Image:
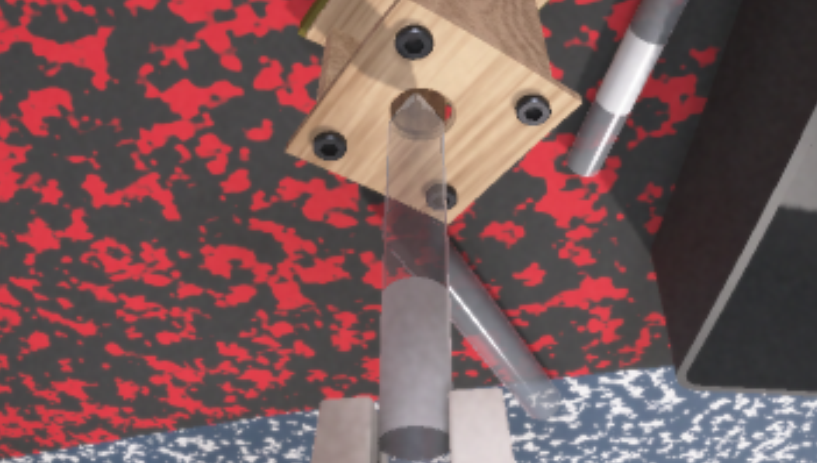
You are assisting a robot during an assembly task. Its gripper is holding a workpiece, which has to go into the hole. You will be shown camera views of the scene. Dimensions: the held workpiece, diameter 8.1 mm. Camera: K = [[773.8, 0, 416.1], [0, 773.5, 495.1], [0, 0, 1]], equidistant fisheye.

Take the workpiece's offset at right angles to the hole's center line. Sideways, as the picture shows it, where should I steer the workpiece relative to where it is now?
Further right

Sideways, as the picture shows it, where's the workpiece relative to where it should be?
Too far left

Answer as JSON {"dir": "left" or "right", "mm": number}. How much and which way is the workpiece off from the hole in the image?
{"dir": "left", "mm": 0.7}

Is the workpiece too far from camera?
No
